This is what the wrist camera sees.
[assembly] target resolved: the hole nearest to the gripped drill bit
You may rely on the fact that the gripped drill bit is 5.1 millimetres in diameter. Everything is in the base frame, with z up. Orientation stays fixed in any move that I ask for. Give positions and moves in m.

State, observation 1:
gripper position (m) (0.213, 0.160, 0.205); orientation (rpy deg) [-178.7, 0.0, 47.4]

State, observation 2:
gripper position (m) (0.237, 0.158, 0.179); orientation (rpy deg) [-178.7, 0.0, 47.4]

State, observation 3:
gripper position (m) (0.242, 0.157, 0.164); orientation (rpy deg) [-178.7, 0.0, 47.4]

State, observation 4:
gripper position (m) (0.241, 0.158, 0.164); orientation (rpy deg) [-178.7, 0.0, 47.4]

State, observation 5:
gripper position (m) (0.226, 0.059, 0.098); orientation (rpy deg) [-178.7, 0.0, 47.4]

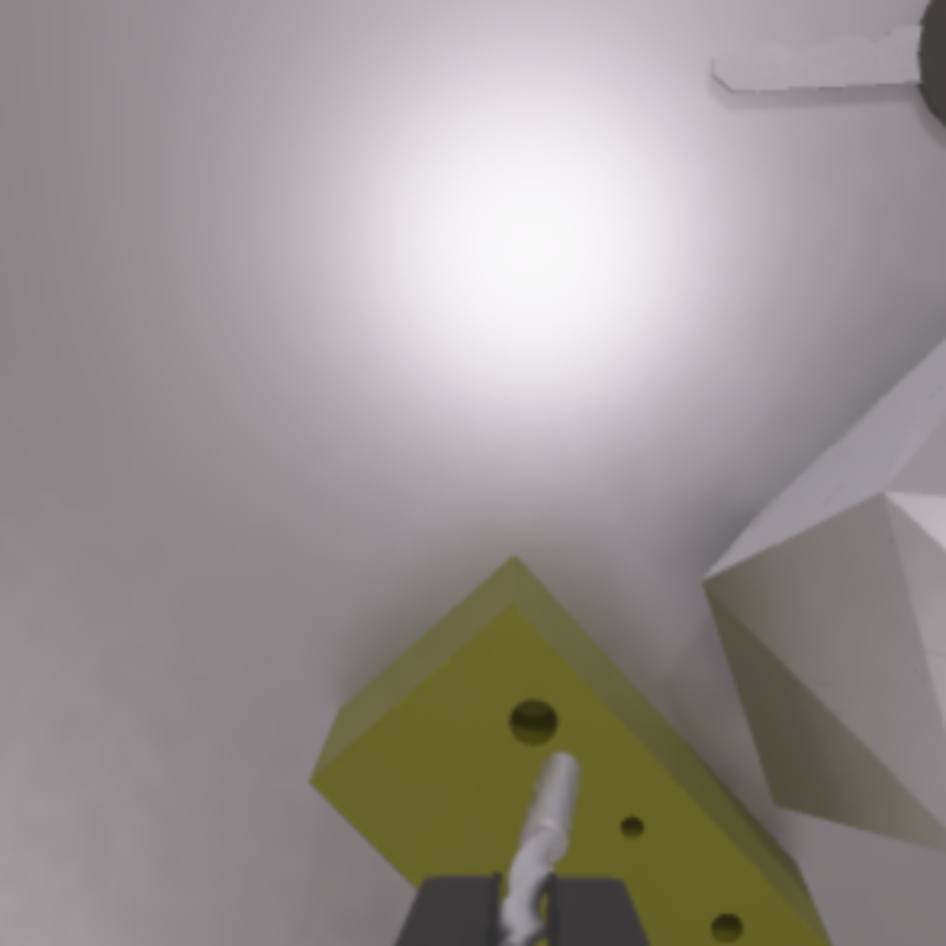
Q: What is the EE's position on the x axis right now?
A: 0.226
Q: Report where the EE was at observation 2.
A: (0.237, 0.158, 0.179)
